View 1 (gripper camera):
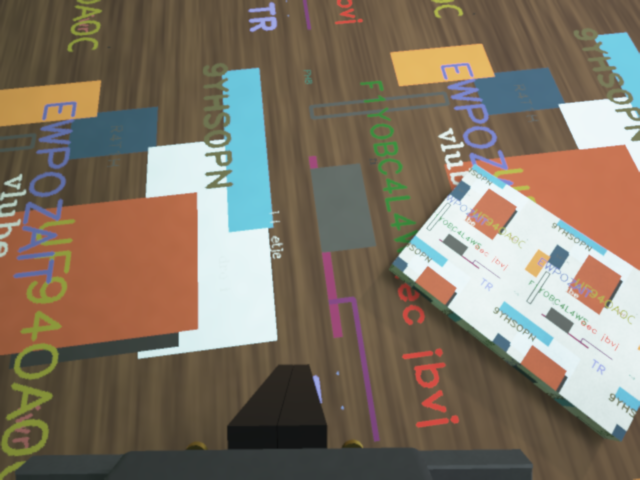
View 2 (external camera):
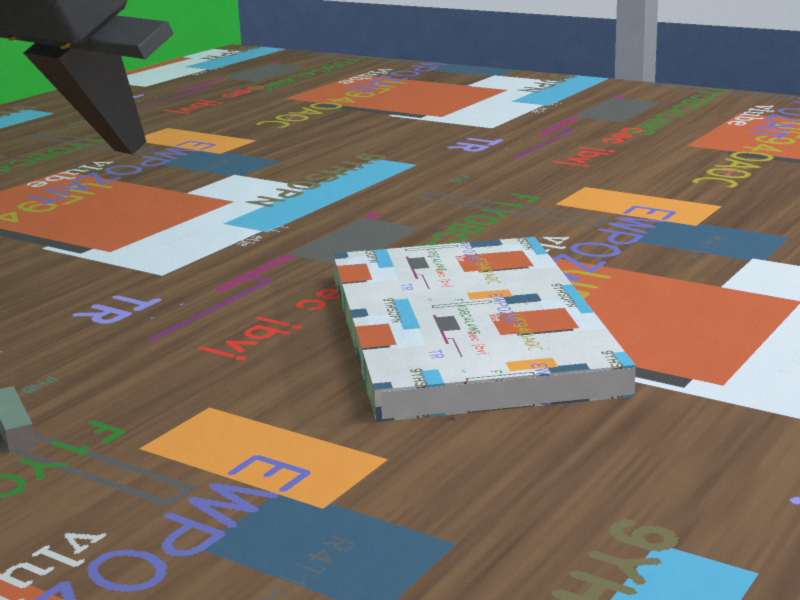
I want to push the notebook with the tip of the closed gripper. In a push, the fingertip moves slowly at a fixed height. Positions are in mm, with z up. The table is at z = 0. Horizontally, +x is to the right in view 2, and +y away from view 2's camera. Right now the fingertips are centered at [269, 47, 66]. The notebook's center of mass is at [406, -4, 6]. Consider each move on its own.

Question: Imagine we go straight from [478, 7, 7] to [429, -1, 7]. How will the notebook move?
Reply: It slides along with almost no turn.

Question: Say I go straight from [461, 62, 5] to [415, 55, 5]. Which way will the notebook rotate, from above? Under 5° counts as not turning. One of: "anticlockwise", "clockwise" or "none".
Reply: anticlockwise

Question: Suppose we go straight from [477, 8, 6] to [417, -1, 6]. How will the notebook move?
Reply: It slides along with almost no turn.

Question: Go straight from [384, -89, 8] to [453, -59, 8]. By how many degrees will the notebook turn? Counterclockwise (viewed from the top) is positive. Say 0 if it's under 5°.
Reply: 11

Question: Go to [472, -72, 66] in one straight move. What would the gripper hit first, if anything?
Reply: Nothing

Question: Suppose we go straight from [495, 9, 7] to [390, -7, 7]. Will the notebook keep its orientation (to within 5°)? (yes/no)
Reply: yes
